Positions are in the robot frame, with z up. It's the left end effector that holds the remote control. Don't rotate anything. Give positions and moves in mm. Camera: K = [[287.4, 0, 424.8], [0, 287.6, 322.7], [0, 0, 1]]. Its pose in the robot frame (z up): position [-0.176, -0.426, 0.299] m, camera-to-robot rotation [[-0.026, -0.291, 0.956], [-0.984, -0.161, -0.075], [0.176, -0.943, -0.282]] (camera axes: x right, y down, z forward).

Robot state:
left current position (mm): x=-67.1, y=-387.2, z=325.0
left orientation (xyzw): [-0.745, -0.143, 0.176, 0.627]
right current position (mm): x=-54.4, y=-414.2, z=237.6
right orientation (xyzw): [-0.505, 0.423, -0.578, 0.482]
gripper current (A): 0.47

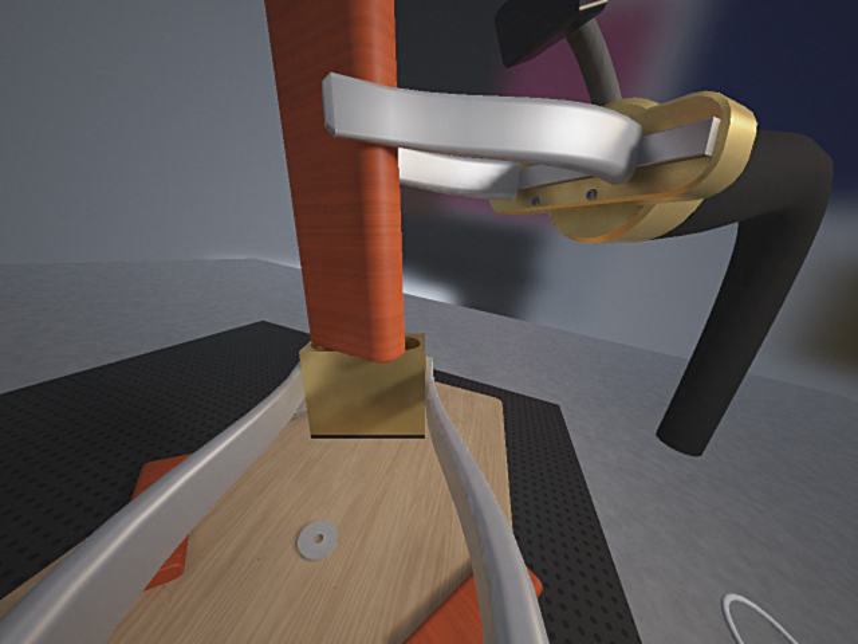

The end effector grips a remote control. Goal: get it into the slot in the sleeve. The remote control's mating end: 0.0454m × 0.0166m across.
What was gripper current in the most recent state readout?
0.47 A
